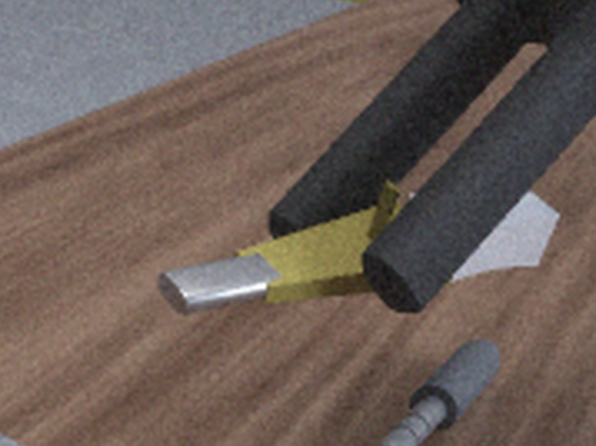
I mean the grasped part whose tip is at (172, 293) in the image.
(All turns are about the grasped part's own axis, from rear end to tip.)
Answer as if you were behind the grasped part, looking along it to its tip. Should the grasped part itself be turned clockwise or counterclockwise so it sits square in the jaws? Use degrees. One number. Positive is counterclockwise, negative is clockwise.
-19
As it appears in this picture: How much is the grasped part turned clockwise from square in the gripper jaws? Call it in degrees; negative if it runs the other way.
19
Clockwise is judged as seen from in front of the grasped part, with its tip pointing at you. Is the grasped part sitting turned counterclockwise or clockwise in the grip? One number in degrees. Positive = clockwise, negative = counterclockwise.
19
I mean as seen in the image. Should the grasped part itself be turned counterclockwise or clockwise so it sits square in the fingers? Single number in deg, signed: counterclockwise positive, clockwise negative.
19
